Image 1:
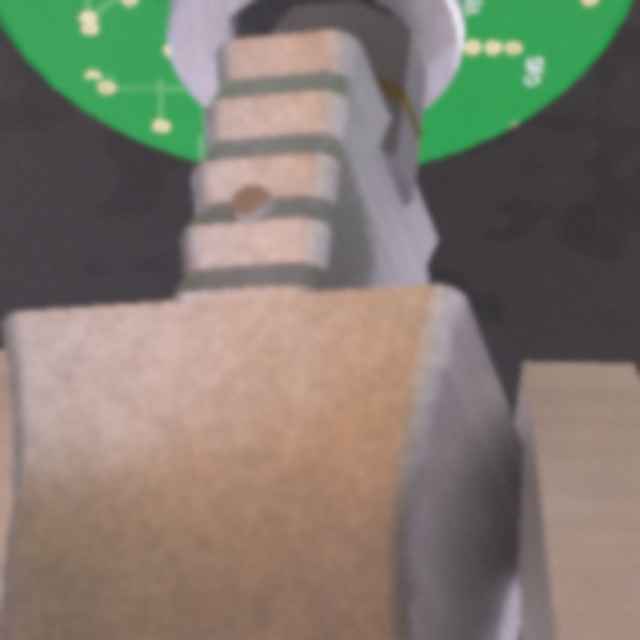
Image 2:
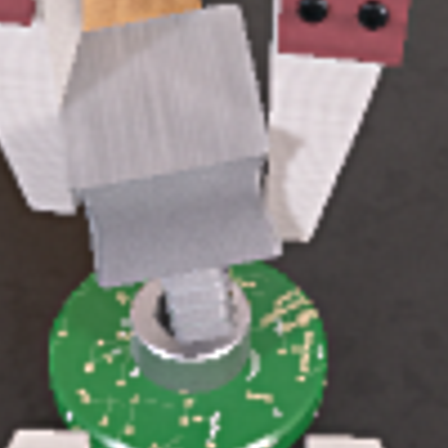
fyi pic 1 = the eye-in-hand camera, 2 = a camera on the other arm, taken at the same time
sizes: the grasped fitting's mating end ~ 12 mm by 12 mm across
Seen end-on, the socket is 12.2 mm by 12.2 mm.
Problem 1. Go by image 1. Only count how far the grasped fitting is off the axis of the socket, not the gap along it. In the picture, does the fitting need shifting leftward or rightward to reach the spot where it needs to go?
It needs shifting leftward.
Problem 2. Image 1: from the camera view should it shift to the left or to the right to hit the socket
to the left
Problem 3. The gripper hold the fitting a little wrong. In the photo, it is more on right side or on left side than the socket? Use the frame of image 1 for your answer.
Right side
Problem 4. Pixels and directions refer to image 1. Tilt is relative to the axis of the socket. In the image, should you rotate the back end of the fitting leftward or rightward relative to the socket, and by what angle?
Rightward, 6°
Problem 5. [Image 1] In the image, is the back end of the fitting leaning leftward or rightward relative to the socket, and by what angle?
Leftward, 6°
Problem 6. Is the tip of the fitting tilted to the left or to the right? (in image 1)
The tip is tilted to the right.
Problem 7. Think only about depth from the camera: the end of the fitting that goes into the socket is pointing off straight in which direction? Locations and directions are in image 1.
Toward the camera
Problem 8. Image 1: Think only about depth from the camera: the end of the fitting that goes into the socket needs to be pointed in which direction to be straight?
Away from the camera
